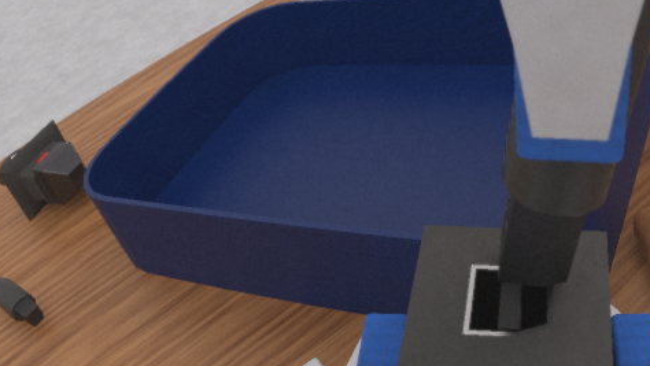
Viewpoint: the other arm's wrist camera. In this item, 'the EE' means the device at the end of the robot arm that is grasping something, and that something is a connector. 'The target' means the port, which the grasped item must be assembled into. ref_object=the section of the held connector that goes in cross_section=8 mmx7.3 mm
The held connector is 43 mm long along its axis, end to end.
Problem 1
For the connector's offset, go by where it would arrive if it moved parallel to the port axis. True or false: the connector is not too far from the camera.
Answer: False
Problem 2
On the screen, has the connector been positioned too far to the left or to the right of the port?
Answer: It has been positioned too far to the right.
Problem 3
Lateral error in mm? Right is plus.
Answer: 2 mm
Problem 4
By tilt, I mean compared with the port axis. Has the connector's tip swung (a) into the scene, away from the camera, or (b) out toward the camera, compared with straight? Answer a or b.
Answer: b
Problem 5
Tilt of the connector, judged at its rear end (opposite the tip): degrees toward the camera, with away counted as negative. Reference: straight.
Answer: -2°
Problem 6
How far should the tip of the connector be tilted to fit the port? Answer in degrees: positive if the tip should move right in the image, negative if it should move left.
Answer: +9°
